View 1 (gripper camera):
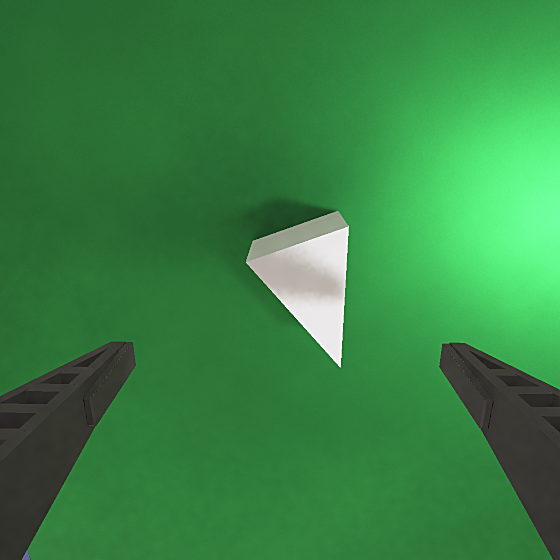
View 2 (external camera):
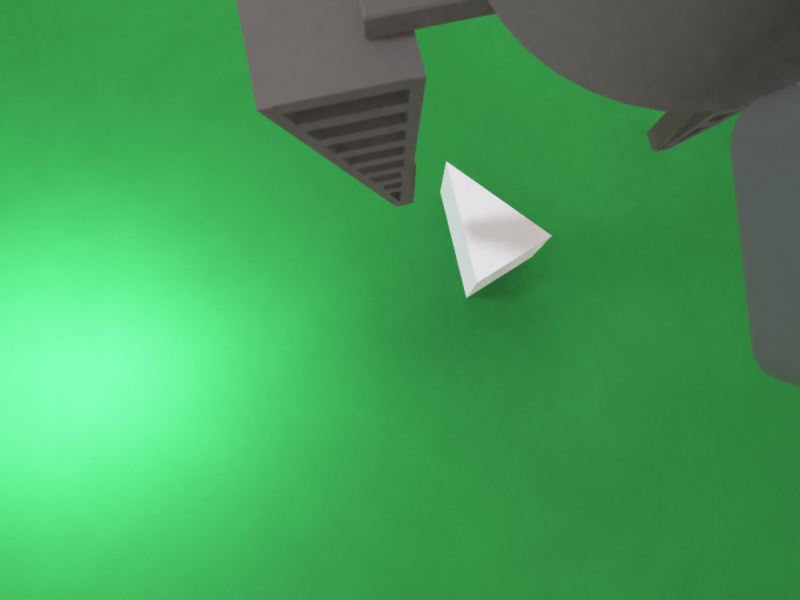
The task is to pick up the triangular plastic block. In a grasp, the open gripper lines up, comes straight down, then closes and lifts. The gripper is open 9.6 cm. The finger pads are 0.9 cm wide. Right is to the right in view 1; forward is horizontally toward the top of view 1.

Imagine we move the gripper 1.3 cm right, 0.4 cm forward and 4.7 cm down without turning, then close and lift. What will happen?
It's held firmly, and lifts cleanly.

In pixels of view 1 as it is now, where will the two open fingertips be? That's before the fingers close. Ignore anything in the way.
(204, 290) and (434, 290)
